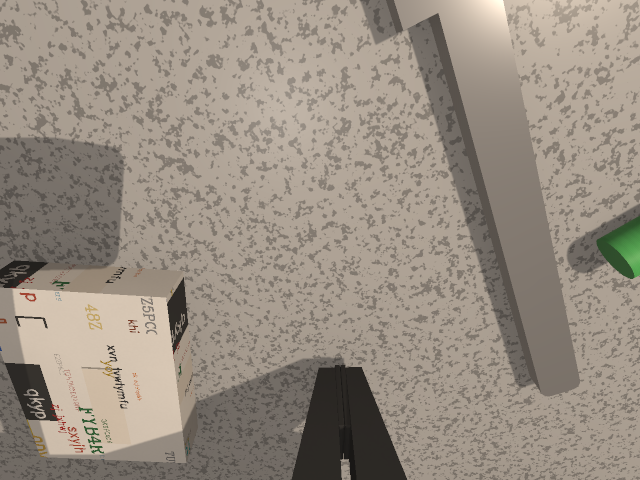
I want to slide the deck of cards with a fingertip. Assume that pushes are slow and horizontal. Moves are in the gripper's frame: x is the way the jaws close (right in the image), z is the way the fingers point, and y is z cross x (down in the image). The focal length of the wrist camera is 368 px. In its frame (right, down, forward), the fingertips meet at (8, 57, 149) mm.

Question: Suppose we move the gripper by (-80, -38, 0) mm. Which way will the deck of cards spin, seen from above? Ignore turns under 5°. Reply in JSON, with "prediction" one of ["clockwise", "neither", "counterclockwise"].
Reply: {"prediction": "counterclockwise"}

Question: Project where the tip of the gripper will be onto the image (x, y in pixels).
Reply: (118, 303)

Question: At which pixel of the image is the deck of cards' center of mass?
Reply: (107, 370)

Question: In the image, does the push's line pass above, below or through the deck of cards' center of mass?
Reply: Above it

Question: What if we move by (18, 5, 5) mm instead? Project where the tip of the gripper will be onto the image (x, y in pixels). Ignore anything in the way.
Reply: (382, 379)

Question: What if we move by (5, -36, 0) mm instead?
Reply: (354, 308)
